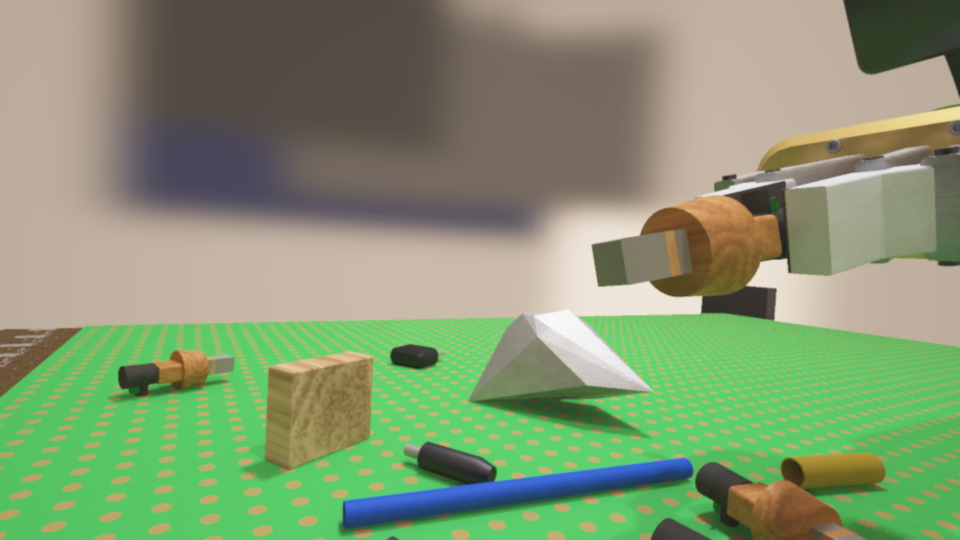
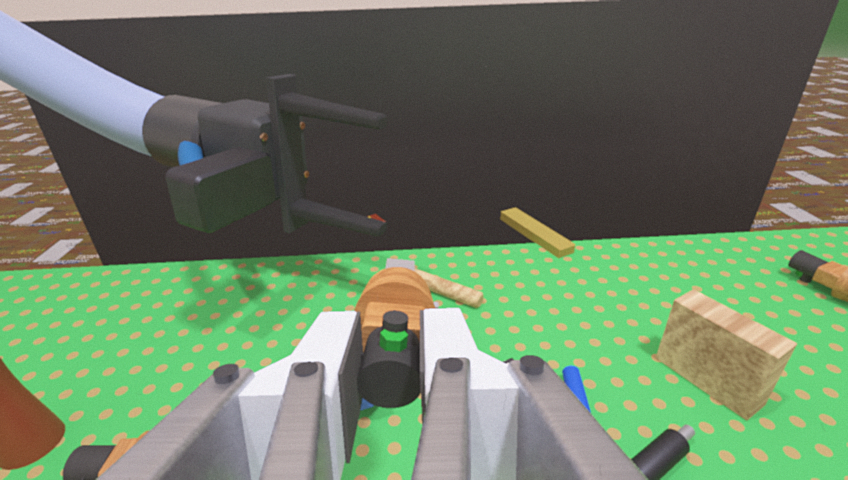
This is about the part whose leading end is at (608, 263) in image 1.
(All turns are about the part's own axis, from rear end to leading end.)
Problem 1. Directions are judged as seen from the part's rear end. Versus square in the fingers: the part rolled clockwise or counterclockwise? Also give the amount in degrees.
Clockwise, 7.4°

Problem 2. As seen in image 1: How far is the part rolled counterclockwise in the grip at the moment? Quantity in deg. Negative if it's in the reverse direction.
7.4

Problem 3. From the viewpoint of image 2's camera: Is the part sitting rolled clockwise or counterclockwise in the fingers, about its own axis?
Clockwise

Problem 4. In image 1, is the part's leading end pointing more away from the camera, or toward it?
Toward

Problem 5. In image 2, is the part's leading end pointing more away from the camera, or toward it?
Away
